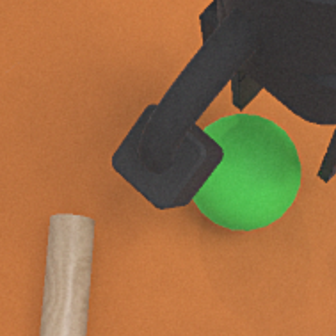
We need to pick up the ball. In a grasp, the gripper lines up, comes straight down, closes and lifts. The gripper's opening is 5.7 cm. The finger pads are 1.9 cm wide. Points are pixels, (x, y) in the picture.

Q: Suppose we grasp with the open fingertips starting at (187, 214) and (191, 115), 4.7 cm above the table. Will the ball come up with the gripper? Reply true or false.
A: false
